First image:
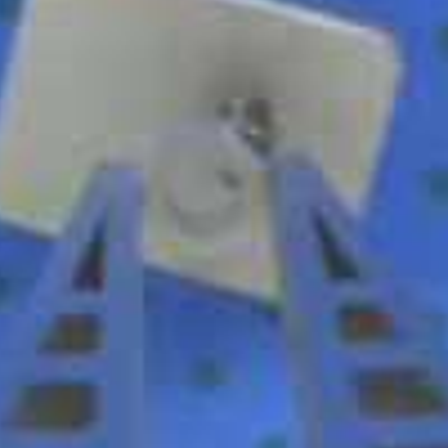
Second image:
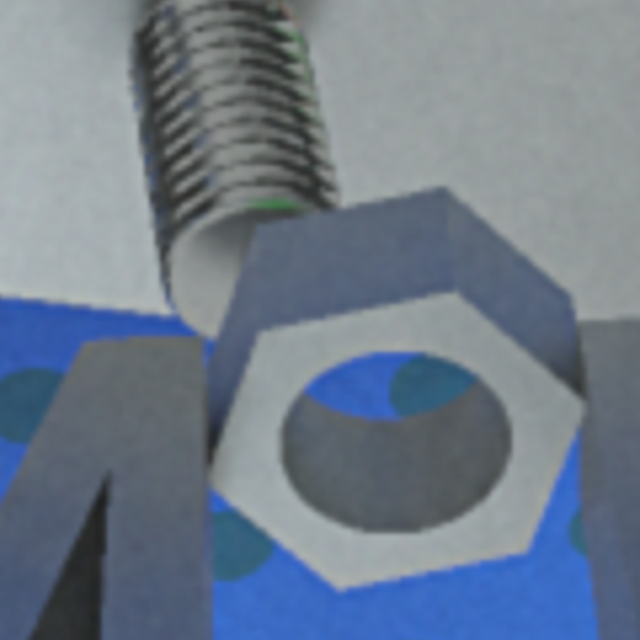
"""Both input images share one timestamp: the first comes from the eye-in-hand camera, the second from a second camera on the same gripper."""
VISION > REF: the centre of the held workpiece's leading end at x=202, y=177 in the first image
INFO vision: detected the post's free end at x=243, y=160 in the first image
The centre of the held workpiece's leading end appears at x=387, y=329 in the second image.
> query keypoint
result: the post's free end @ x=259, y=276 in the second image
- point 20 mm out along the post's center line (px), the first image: x=235, y=222
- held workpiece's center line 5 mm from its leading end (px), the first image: x=204, y=195
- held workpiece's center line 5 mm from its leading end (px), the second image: x=393, y=412
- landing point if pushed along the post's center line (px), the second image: x=370, y=254
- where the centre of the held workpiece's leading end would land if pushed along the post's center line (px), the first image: x=205, y=164

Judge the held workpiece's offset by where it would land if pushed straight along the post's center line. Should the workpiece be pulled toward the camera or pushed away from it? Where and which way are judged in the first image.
pulled

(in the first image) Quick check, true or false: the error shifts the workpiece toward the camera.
False

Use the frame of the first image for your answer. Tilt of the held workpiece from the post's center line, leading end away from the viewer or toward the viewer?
toward

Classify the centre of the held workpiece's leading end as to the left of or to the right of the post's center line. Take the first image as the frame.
left

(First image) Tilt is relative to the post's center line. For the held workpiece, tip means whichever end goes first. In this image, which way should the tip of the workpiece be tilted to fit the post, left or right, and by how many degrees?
Right, 7 degrees

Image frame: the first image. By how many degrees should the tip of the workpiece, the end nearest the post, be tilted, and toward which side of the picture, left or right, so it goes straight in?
7° to the right
